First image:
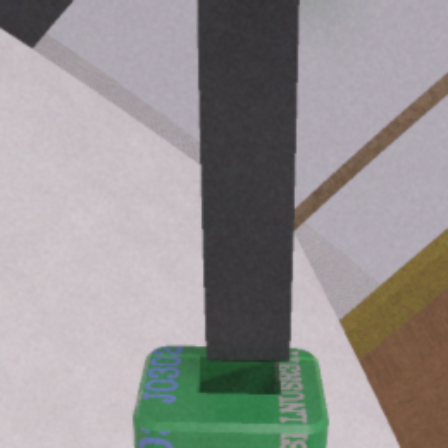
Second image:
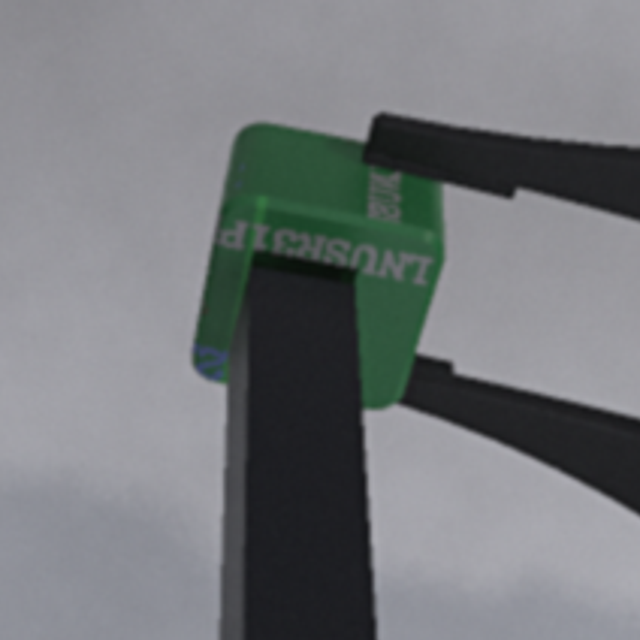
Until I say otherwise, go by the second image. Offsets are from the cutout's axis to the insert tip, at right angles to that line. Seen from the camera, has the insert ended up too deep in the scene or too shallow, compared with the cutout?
Too shallow
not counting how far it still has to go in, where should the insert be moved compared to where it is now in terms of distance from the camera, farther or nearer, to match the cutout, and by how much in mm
farther, 2 mm
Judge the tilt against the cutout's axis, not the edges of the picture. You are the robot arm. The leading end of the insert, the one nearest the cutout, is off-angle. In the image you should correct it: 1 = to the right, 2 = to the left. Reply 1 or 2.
1
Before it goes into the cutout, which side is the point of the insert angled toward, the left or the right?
It's angled toward the left.
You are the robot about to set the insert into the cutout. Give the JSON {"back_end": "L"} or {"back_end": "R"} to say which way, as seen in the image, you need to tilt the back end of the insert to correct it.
{"back_end": "L"}
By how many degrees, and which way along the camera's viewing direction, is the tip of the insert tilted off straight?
2° toward the camera
